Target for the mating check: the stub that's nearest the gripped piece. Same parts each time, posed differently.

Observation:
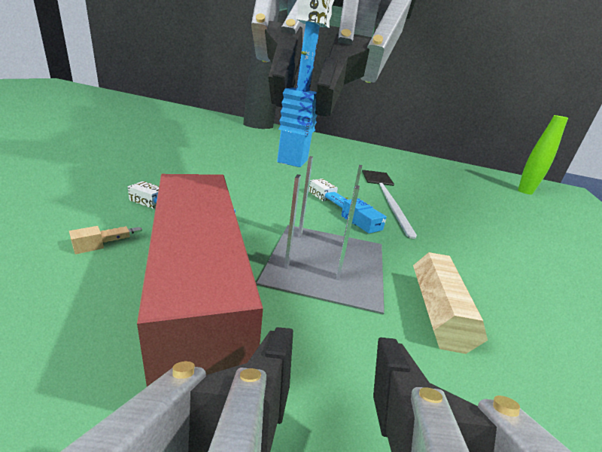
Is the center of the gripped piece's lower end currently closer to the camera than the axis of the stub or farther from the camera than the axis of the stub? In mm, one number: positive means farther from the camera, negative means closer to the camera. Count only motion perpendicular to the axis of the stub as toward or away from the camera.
1
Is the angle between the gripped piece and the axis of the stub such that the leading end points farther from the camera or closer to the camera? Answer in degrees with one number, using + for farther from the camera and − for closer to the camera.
-1
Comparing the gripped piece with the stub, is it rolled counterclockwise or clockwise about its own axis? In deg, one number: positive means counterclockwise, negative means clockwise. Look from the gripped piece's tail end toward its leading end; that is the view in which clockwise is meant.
-3
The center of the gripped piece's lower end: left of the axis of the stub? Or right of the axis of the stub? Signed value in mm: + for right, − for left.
-4
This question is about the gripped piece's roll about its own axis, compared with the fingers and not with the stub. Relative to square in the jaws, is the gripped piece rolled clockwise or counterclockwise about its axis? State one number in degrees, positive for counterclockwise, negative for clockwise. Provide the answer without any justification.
-3
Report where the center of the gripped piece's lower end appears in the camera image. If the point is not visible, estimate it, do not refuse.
x=292, y=161
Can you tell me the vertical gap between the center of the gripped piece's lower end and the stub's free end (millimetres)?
7

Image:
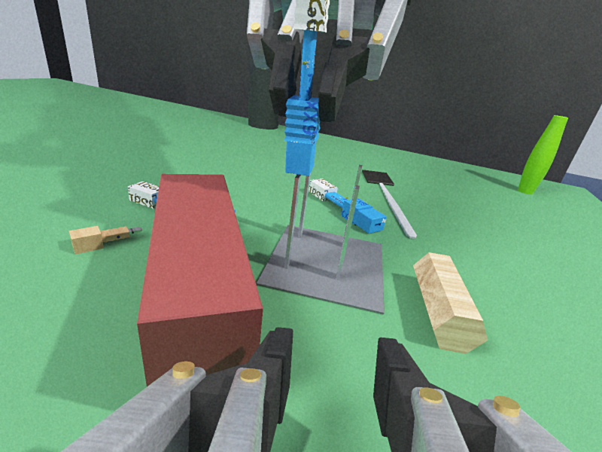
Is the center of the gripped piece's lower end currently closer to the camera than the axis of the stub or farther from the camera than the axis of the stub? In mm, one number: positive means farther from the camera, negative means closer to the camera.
-1
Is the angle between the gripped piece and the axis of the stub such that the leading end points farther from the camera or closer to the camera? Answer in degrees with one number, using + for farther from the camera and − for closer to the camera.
2
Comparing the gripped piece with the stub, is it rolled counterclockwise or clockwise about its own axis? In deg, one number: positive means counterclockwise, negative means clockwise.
1
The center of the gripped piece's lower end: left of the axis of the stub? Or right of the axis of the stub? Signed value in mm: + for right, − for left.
1
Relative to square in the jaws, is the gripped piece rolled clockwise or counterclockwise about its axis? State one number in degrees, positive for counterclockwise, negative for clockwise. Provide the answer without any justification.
1
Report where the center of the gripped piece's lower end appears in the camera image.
x=299, y=169
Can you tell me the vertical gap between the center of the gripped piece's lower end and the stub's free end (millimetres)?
4

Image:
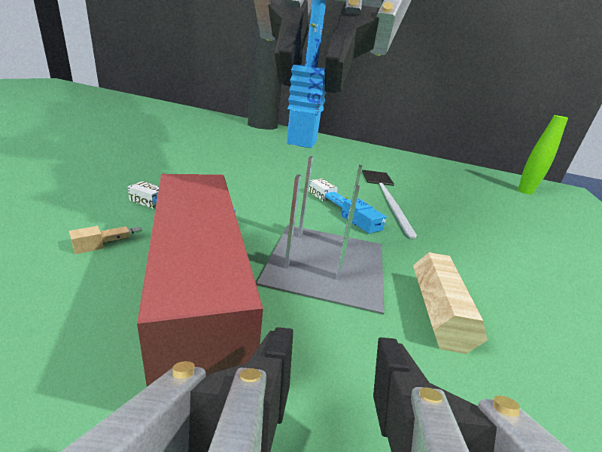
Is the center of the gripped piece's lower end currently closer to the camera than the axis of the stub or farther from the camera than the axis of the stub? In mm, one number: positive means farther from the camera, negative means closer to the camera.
0
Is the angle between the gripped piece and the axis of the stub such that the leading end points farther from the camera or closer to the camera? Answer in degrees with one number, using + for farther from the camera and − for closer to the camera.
0
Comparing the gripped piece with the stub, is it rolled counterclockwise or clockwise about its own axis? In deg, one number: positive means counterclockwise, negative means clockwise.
0
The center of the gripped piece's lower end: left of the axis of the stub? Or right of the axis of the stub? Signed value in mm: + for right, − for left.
0
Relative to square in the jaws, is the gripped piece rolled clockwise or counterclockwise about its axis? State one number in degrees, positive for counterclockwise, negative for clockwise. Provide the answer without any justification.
0
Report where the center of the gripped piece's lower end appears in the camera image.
x=302, y=142
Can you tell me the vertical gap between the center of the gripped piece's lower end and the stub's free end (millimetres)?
18

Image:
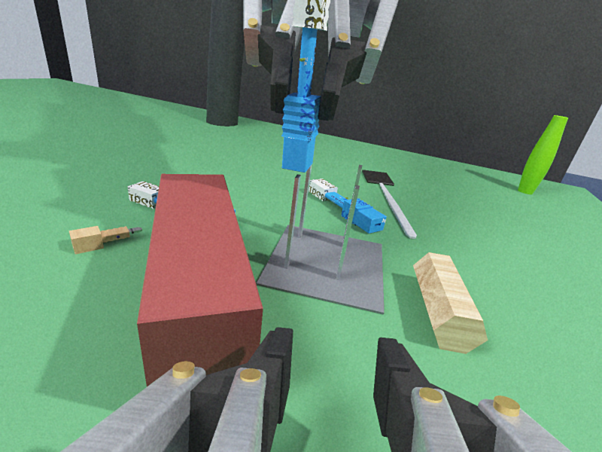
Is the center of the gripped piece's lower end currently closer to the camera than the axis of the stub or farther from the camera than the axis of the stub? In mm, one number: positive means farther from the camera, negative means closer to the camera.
1
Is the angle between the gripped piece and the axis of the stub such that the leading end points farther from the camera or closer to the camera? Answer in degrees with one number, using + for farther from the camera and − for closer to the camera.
2
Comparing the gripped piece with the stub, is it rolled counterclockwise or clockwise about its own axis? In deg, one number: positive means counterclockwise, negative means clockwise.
-4
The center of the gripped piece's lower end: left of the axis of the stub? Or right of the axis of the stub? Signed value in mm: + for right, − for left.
-1
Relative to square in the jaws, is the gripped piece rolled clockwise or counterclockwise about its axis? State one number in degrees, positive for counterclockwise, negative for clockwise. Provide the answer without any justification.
-12
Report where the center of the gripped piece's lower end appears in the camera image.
x=297, y=165
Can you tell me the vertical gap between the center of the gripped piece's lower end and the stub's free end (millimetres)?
5

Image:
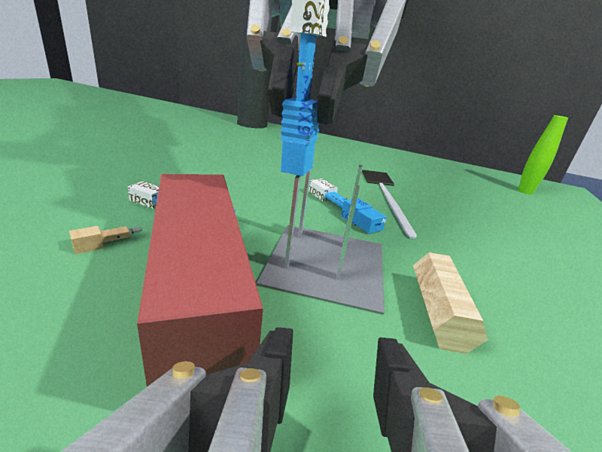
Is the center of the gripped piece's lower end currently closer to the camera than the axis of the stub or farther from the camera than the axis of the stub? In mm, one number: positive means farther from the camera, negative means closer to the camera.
1
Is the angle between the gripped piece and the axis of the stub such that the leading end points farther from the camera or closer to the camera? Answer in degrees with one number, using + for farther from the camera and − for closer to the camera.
0
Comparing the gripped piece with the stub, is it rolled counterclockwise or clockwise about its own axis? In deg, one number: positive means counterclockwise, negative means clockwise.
-7
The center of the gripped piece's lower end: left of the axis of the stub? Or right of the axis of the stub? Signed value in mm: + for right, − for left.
-1
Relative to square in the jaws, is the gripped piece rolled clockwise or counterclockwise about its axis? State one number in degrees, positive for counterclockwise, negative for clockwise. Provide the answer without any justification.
-9
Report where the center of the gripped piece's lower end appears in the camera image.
x=297, y=169
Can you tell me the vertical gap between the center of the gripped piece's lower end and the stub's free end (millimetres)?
3

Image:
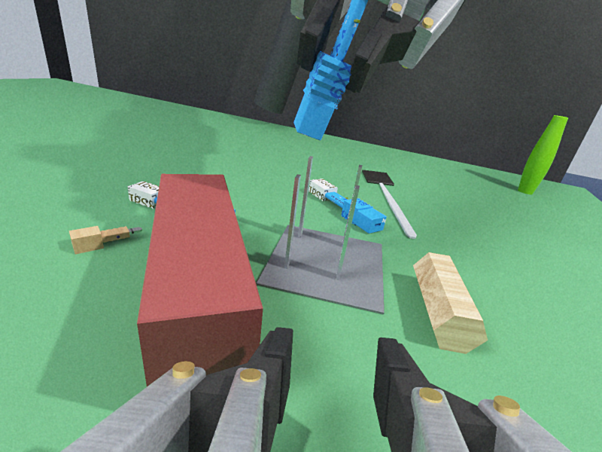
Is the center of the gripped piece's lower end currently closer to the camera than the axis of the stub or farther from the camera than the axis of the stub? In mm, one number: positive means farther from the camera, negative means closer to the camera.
0
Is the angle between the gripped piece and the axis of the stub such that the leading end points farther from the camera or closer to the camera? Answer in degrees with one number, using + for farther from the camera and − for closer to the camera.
2
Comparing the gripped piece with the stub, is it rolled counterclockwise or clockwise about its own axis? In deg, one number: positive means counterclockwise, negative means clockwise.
20
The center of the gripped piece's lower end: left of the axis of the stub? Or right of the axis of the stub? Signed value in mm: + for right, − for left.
2
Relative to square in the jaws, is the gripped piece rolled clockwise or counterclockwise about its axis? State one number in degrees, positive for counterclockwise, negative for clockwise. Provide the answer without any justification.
23
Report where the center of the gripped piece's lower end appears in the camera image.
x=306, y=131
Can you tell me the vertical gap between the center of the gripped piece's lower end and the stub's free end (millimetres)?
24

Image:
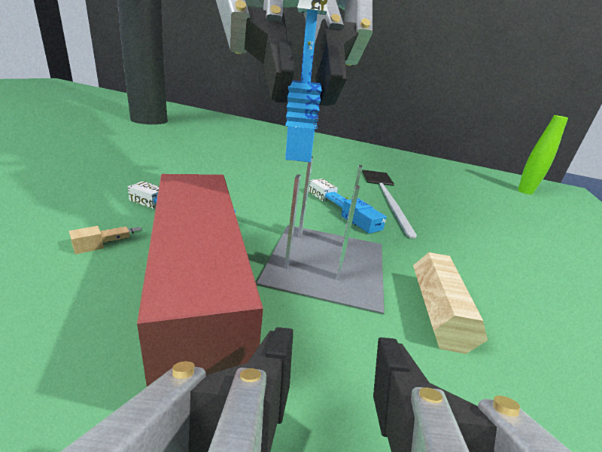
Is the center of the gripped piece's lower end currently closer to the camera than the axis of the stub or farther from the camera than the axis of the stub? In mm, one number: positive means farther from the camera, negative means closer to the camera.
-2
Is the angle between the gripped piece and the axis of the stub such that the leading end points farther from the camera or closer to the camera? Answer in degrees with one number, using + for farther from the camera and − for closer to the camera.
0
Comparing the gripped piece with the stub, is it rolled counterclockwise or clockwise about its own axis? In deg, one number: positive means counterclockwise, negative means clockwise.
10
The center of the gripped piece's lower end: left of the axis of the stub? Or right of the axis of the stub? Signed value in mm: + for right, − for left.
-1
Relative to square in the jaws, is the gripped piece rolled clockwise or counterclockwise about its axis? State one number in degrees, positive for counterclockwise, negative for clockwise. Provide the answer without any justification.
-15
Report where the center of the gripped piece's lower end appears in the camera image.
x=298, y=156
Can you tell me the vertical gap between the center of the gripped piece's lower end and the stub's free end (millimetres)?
11

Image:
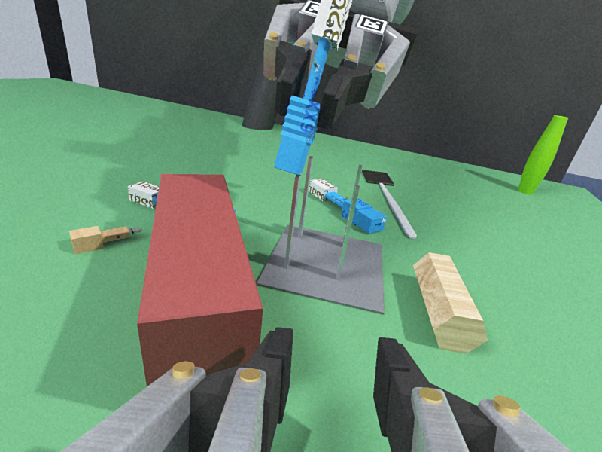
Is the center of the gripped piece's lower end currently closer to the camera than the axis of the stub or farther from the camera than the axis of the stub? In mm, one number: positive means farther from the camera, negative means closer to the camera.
-3
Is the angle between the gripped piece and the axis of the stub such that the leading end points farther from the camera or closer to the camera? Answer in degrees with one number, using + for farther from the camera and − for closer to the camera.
-13
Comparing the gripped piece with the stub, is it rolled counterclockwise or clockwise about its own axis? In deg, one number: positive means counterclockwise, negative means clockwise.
0
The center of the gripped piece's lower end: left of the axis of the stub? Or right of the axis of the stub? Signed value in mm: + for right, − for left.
-5
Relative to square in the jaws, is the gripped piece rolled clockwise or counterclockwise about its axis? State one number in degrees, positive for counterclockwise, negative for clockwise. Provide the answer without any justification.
0
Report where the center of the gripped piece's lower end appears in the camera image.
x=288, y=170
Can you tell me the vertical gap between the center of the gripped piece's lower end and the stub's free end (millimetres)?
3
